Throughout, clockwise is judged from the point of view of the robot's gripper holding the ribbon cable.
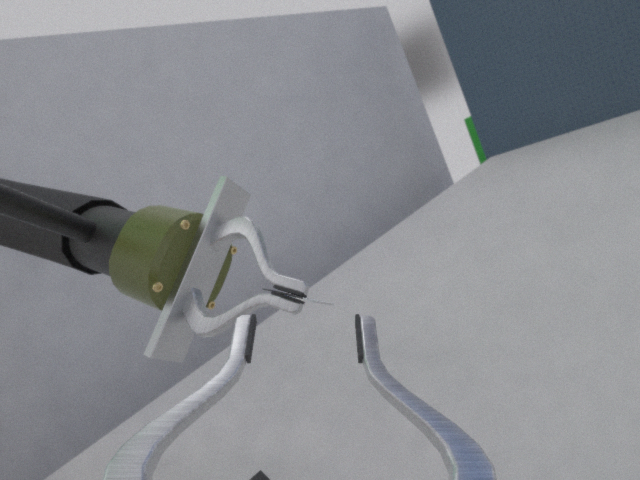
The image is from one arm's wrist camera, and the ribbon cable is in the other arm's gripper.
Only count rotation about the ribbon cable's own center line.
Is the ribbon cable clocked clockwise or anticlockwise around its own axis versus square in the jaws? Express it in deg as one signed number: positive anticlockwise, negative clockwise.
-10
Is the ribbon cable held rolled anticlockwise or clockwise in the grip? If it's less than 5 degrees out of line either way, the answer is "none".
Clockwise
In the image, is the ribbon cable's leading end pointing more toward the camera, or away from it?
Toward
